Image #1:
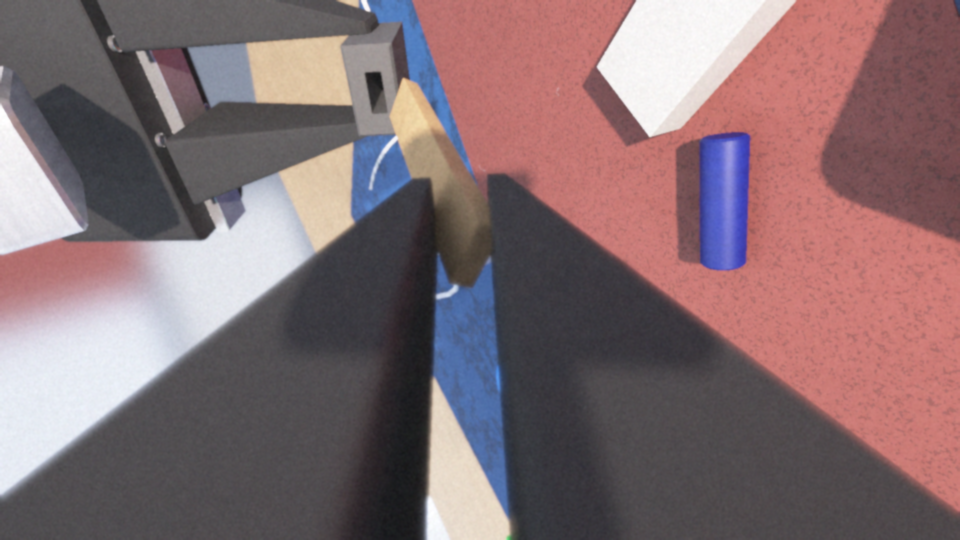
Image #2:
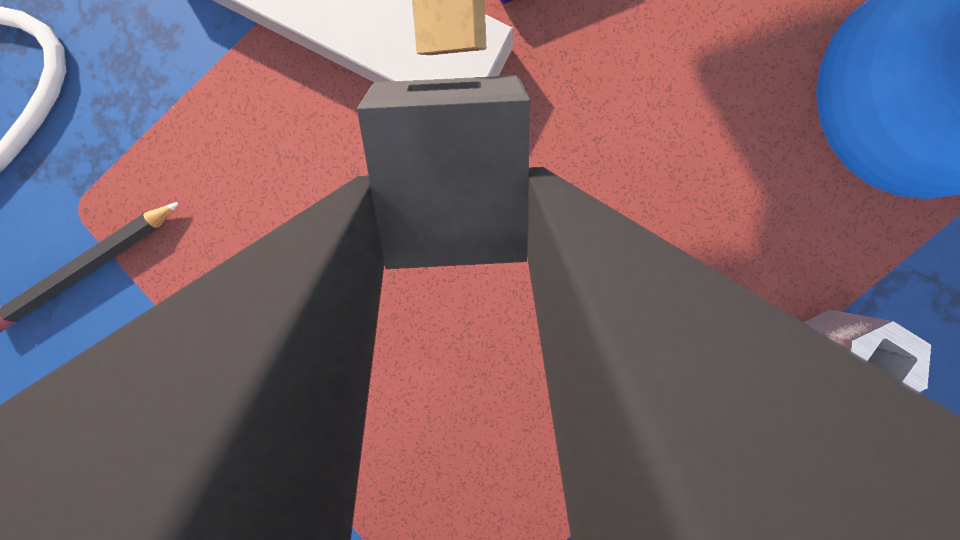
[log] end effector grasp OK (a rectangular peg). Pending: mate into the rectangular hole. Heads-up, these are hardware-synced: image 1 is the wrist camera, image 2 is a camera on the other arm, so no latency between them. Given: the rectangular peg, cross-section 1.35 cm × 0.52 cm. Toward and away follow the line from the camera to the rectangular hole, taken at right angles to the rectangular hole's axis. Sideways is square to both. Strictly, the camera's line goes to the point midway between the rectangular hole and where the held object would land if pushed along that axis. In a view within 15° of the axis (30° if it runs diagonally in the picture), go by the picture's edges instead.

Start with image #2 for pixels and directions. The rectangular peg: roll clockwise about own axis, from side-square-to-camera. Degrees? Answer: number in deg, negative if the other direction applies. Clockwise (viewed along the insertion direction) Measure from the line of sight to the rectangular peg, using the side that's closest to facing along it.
30

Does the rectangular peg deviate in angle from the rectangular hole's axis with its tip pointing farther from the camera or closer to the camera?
Closer

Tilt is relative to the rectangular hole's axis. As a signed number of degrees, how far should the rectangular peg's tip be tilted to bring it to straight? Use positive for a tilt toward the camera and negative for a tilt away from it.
-14°

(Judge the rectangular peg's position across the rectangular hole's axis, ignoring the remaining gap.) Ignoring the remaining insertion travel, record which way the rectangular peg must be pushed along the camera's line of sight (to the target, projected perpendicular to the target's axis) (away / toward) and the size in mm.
Toward, 9.2 mm

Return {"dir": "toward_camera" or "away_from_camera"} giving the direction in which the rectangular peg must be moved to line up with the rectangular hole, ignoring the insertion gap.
{"dir": "toward_camera"}

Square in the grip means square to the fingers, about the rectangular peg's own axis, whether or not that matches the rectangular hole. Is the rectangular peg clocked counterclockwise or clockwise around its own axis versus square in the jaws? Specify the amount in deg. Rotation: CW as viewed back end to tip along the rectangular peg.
Clockwise, 28°

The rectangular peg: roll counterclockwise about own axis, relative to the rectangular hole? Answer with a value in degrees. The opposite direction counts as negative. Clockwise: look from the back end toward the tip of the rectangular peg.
-28

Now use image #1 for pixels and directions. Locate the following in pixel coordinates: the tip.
[403, 100]

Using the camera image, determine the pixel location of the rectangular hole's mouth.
[376, 93]

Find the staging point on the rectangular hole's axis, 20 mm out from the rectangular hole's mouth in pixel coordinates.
[366, 114]

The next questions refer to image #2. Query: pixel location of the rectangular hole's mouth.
[444, 86]

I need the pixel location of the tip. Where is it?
[451, 52]

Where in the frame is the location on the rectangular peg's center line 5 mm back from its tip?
[449, 24]

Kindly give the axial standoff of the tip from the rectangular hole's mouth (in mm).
4.3 mm

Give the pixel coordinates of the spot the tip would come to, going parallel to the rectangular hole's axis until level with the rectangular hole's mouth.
[452, 75]

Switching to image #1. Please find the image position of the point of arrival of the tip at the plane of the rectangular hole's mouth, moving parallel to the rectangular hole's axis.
[404, 96]

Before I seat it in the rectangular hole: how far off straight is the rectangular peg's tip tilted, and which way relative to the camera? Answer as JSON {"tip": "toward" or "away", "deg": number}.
{"tip": "away", "deg": 7}

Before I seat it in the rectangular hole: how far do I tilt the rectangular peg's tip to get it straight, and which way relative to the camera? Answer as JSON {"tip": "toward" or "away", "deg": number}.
{"tip": "toward", "deg": 7}
